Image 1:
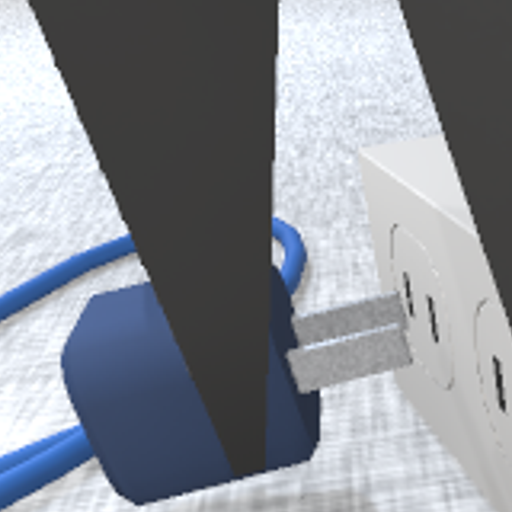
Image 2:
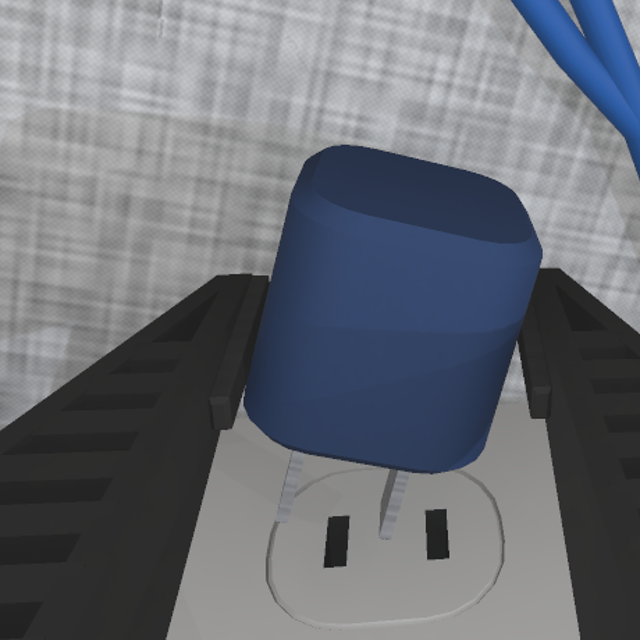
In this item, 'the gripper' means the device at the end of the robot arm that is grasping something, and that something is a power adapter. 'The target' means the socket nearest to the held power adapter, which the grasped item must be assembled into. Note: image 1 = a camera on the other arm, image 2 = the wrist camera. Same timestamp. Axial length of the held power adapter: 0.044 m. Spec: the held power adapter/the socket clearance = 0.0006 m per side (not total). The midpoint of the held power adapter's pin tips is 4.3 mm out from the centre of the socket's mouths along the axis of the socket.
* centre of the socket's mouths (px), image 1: (420, 306)
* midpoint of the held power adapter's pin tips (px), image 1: (405, 326)
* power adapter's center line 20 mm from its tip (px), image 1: (271, 360)
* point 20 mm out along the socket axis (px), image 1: (290, 335)
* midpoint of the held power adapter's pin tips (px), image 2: (335, 514)
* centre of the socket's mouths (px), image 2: (387, 537)
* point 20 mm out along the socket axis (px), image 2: (384, 411)
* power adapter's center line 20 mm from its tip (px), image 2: (373, 374)
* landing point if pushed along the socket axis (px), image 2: (336, 540)
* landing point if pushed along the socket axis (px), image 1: (433, 319)
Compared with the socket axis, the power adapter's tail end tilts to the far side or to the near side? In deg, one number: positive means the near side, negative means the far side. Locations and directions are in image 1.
-17
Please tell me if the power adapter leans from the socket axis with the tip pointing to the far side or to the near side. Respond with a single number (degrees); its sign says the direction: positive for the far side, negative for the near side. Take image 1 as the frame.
-17
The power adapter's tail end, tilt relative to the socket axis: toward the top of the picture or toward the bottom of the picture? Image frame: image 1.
down
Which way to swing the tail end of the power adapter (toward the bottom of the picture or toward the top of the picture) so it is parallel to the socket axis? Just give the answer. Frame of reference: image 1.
up
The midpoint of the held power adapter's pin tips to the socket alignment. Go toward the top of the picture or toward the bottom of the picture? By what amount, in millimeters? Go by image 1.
2.3 mm up
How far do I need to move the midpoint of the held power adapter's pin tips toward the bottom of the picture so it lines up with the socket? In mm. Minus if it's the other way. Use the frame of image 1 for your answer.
-2.3
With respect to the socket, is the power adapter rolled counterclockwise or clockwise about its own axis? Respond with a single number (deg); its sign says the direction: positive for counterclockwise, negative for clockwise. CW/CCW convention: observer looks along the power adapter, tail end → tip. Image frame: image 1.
-2
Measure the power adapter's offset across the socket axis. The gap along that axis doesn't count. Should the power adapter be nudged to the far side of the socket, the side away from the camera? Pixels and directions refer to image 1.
Yes
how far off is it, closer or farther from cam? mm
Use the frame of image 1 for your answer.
closer, 6.0 mm
